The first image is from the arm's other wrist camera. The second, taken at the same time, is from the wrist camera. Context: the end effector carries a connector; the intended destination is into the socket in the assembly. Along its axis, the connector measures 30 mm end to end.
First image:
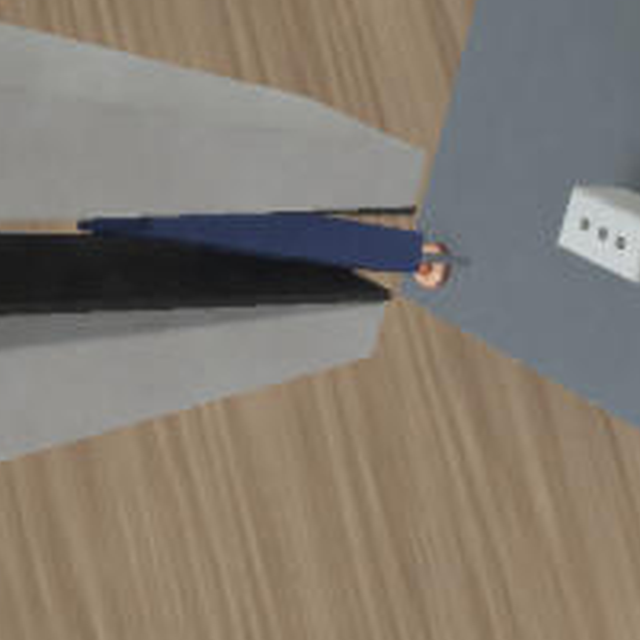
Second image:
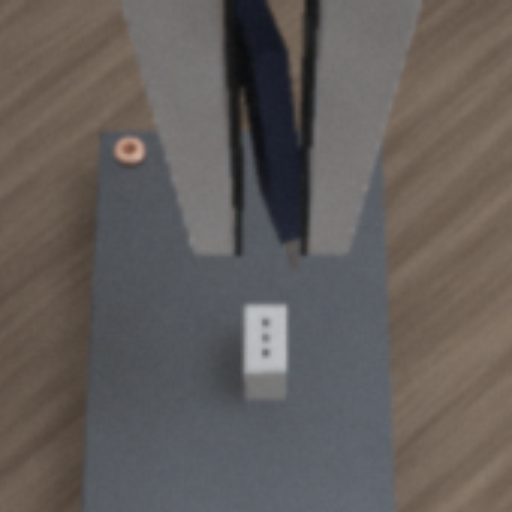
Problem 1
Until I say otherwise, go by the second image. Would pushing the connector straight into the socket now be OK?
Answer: Not yet. Tilt the connector's tail end 7 deg right, pivoting on its tip. Twist it 18 deg clockwise, as seen from its tail end. Shift the connector 3.2 mm left. Then push it straight in.

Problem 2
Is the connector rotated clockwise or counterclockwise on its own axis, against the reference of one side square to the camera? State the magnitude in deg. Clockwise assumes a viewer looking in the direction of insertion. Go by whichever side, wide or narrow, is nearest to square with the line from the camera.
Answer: Counterclockwise, 11 deg

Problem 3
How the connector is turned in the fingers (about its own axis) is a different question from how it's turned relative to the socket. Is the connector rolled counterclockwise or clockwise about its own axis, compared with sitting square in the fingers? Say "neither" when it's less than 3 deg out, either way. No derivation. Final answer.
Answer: Counterclockwise
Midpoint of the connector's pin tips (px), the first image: (446, 261)
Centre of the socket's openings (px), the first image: (601, 233)
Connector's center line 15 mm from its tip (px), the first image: (295, 237)
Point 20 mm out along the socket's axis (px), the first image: (426, 226)
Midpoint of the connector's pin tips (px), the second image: (289, 252)
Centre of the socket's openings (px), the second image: (265, 337)
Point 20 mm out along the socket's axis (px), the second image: (264, 232)
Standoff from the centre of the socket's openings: 16.8 mm
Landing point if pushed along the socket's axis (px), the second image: (287, 337)
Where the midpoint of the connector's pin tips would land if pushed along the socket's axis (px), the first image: (592, 263)

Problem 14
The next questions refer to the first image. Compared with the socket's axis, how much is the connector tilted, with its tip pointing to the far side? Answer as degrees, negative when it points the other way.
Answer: 3

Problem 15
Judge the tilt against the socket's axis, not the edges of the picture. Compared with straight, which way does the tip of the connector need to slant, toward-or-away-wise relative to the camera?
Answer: Toward the camera
